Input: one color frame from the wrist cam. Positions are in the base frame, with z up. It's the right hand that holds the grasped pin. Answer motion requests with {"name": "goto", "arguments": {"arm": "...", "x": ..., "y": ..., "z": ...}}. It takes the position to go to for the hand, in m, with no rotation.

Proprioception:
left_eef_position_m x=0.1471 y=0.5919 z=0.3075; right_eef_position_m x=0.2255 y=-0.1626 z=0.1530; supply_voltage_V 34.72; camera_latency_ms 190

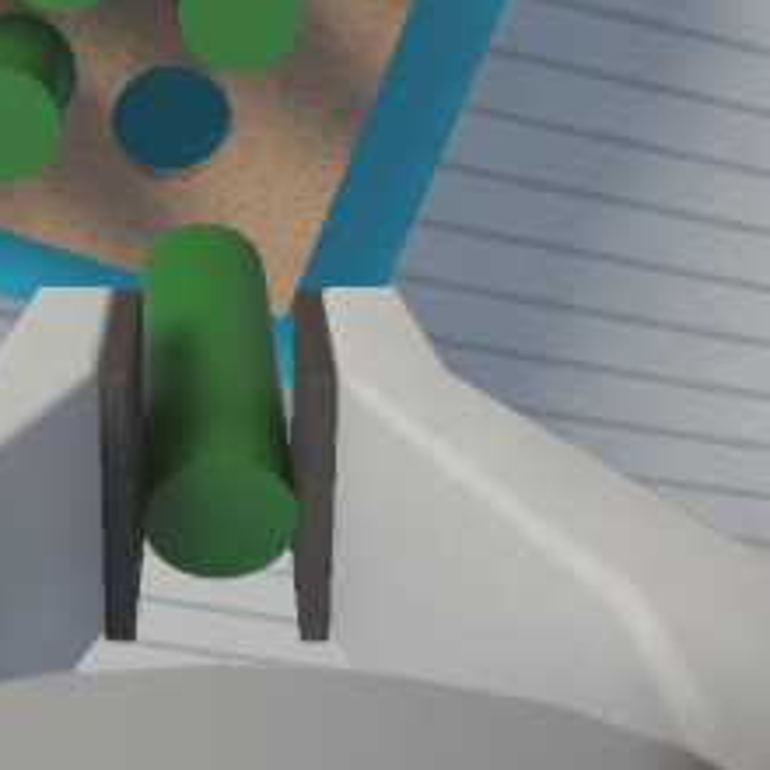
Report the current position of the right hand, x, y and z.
x=0.2255 y=-0.1626 z=0.1530
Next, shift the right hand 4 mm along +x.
{"name": "goto", "arguments": {"arm": "right", "x": 0.2295, "y": -0.1626, "z": 0.1530}}
